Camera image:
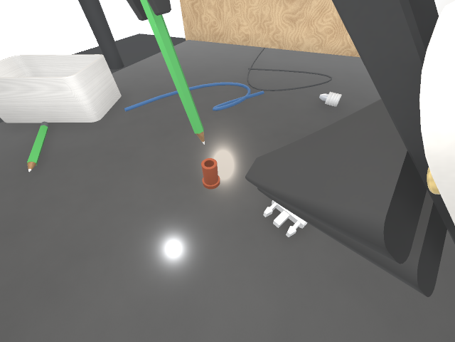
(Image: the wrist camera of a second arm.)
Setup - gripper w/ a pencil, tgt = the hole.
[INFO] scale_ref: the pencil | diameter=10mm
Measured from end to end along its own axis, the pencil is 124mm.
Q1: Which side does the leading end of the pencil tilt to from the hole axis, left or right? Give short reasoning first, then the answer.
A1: Leading end at [204, 144]
50 mm back along its center line: [185, 95]
If it were straight, that would be at [197, 95]
The difference has a component of 12.6 px left
At about 1.24 px/mm, that's 12.6 / 1.24 = 10.2 mm
Its top leans asin(10.2 / 50) = 12° that way, so its leading end points right
Answer: right
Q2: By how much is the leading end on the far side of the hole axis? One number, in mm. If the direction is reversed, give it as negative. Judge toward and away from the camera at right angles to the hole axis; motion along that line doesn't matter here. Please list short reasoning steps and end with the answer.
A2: Leading end at [204, 144], hole at [209, 163]
Gap along the axis ≈ 28.9 mm
Pushed straight in, it lands at [207, 164]
Its miss has a component of 1.0 px closer to the camera
Scale that way ≈ 0.63 px/mm
Offset = 1.0 / 0.63 = 1.6 mm
Answer: -1.6
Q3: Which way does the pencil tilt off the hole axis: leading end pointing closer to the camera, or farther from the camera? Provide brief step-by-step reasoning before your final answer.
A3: If it were straight, the pencil would be seen about 52° from end-on
It's seen about 59° from end-on
Its top leans 59 - 52 = 7° farther from the camera, so its leading end points closer to the camera
Answer: closer
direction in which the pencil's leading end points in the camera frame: [0.23, 0.72, 0.66]
